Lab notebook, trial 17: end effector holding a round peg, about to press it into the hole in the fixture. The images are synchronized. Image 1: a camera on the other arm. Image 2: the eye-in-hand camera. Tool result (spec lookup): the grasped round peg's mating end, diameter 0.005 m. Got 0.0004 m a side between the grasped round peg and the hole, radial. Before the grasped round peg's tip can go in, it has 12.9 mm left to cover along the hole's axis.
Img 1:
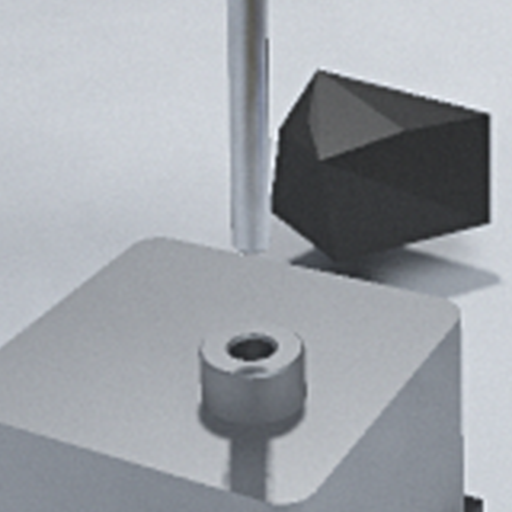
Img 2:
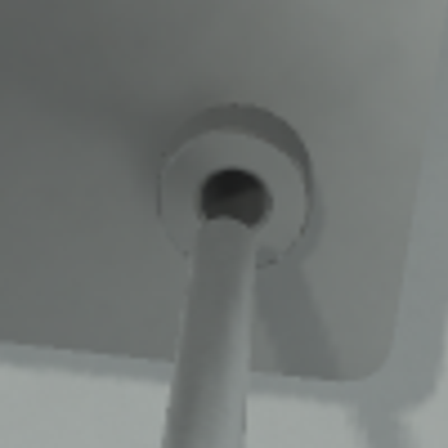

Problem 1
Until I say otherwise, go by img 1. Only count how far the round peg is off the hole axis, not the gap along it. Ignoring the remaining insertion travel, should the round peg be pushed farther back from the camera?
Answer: No.
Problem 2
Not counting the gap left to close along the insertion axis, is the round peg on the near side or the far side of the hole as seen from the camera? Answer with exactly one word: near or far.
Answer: far
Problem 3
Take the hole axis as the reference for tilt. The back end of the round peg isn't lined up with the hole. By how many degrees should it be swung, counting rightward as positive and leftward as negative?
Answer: -2°
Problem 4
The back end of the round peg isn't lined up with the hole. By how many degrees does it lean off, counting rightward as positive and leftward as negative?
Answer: +2°
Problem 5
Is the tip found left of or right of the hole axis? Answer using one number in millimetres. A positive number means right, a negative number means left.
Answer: 0.6
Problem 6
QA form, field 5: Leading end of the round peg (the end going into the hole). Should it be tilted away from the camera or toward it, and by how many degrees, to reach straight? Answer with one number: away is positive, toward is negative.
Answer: 2°
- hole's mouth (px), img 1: (251, 347)
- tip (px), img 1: (251, 248)
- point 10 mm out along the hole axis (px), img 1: (248, 275)
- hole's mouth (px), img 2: (233, 203)
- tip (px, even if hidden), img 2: (225, 244)
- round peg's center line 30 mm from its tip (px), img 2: (206, 412)
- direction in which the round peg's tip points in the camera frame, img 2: [-0.01, -0.28, 0.96]
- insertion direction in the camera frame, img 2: [0.00, -0.33, 0.95]
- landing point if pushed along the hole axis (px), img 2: (232, 185)
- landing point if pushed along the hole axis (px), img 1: (255, 340)
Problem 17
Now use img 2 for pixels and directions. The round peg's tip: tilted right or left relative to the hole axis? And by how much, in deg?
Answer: 0°
